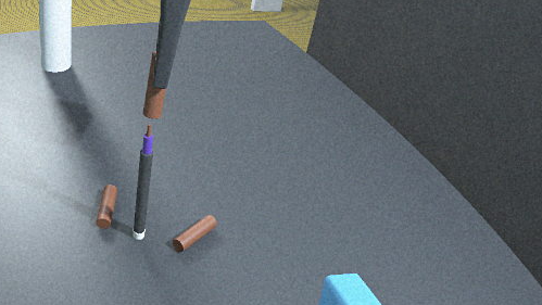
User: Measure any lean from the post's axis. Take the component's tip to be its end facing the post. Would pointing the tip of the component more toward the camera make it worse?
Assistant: Yes
